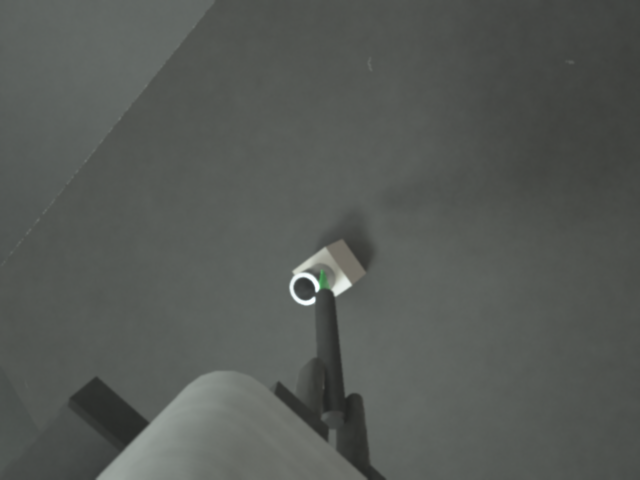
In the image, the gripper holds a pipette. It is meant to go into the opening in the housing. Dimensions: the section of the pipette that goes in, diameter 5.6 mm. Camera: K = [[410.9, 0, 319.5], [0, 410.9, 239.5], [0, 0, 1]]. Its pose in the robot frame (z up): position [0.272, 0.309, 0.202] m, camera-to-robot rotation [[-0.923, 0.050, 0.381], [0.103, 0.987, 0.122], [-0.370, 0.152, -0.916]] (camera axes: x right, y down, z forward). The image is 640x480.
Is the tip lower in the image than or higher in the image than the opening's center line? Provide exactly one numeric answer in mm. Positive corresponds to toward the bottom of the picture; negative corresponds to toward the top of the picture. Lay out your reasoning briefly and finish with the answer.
Tip at (322, 270), opening at (304, 289)
Gap along the axis ≈ 1.0 mm
Pushed straight in, it lands at (323, 270)
Its miss has a component of 20.8 px toward the top of the picture
Scale that way ≈ 2.28 px/mm
Offset = 20.8 / 2.28 = 9.1 mm
So: -9.1
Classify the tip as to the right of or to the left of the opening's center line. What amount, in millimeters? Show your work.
Tip at (322, 270), opening at (304, 289)
Gap along the axis ≈ 1.0 mm
Pushed straight in, it lands at (323, 270)
Its miss has a component of 19.4 px to the right
Scale that way ≈ 2.18 px/mm
Offset = 19.4 / 2.18 = 8.9 mm
So: 8.9 mm right
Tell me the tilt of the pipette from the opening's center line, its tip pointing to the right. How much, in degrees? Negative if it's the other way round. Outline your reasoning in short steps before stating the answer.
Tip at (322, 270)
50 mm back along its center line: (329, 364)
If it were straight, that would be at (263, 306)
The difference has a component of 55.7 px to the right
At about 2.96 px/mm, that's 55.7 / 2.96 = 18.8 mm
Its tail end leans asin(18.8 / 50) = 22° that way, so its tip points to the left
So: -22
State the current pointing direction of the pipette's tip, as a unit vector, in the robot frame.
[0.33, -0.42, -0.85]
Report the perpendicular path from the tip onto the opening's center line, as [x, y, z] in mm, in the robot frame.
[9.8, 8.1, 0.0]
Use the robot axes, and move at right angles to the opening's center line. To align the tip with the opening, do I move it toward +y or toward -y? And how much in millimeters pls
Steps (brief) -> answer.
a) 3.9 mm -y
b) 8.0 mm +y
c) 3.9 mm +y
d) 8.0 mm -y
Move to the right ≈ -8.9 mm, along [-0.99, 0.11, 0.00]
Move toward the bottom of the picture ≈ 9.1 mm, along [0.11, 0.99, 0.00]
y: -8.9 × 0.11 + 9.1 × 0.99 = 8.0 mm
So: b
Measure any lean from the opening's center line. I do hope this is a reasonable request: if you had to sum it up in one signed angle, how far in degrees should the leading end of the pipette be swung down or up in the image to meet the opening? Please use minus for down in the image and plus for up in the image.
-22°
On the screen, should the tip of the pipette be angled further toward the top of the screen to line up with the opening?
No
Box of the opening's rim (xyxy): [293, 276, 316, 301]
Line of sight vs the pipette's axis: 36 degrees
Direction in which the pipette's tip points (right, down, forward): [-0.04, -0.52, 0.85]
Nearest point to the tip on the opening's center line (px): (303, 289)
